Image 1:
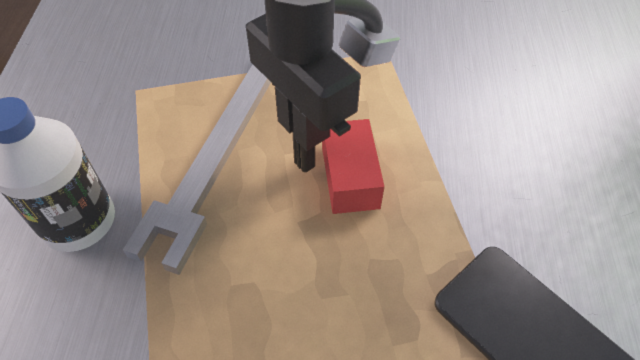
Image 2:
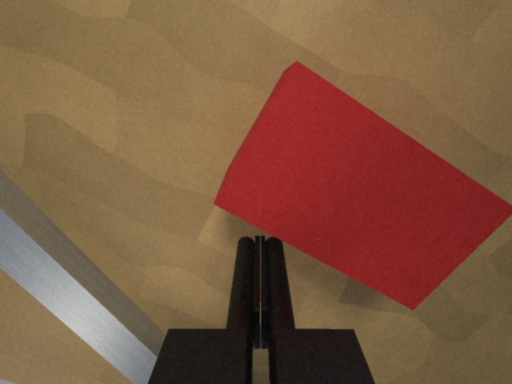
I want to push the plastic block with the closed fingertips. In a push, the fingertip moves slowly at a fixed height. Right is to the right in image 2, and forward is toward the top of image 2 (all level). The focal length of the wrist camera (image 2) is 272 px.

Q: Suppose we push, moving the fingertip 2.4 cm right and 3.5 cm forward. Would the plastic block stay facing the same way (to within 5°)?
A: No

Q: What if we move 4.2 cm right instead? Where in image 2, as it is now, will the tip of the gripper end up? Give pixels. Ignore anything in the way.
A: (366, 251)

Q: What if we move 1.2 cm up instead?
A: (260, 269)
